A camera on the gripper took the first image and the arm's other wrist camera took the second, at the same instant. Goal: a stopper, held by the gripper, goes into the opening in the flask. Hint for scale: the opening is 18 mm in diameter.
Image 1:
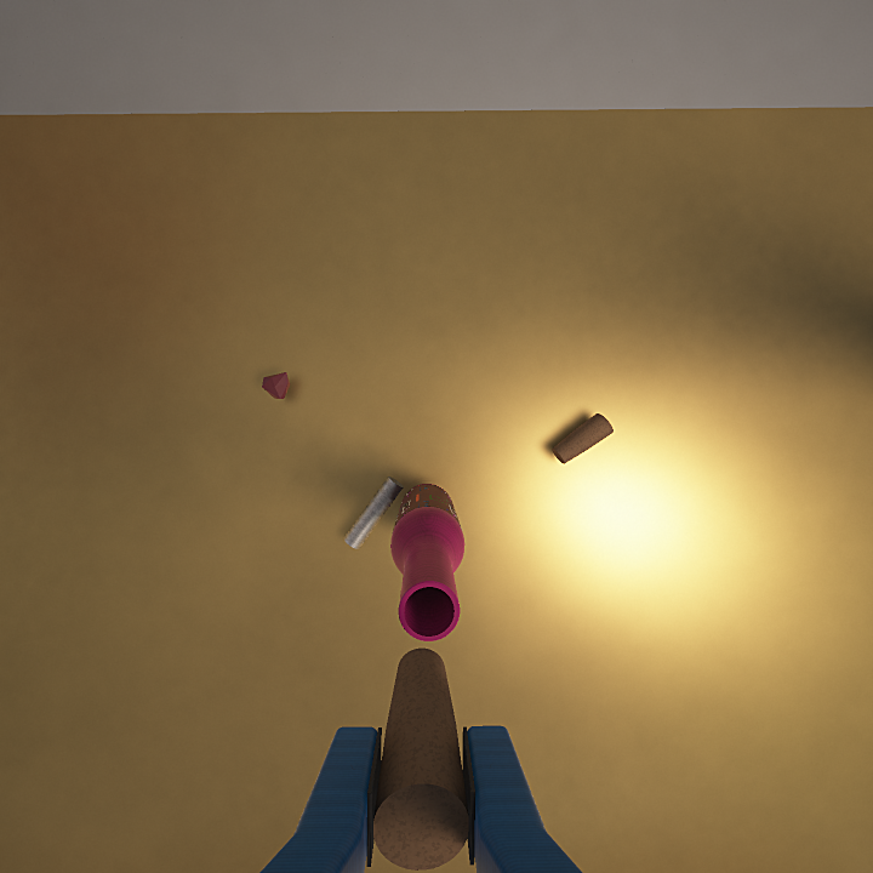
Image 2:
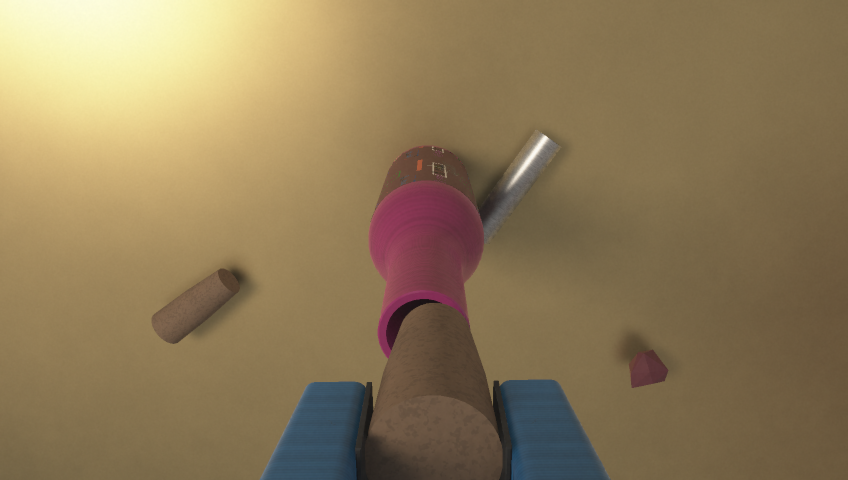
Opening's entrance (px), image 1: (429, 611)
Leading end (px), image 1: (421, 670)
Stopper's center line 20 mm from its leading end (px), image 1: (421, 725)
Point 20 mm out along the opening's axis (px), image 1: (430, 643)
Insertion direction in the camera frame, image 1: [-0.03, -0.03, 1.00]
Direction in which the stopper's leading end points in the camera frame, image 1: [-0.04, -0.10, 0.99]
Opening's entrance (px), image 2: (424, 334)
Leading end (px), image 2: (434, 336)
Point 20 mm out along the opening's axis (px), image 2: (423, 376)
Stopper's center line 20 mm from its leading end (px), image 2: (434, 381)
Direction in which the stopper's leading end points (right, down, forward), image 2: [0.02, -0.23, 0.97]
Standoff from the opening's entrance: 19 mm
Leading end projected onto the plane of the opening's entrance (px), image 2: (434, 300)
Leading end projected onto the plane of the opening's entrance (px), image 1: (421, 635)
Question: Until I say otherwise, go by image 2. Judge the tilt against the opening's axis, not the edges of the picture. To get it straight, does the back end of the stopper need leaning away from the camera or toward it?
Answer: Away from the camera
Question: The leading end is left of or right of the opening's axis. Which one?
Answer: Right
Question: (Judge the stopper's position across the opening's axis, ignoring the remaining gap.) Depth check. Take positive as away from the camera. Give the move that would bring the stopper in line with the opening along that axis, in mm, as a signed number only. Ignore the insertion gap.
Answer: +9
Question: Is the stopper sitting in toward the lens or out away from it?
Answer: in
